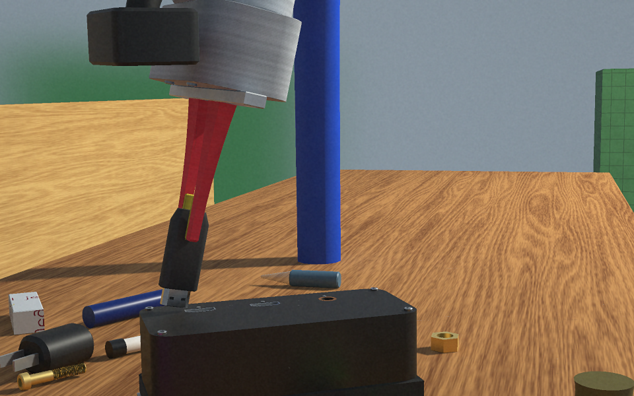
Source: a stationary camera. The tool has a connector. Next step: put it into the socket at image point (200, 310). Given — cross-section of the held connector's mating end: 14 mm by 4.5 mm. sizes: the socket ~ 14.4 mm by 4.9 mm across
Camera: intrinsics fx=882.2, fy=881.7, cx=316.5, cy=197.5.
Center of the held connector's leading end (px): (174, 306)
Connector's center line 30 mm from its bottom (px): (185, 247)
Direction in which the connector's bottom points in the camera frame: [-0.18, 0.98, 0.01]
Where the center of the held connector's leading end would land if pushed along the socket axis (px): (174, 312)
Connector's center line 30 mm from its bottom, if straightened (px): (172, 247)

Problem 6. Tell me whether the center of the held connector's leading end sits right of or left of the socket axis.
Left

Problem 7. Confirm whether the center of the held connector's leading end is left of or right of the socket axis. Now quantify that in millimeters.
Left, 13 mm

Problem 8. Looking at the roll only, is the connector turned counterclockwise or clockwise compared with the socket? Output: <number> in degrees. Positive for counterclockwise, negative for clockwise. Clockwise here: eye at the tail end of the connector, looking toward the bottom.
+9.9

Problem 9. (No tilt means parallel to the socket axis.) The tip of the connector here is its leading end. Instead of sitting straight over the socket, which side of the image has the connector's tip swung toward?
Left
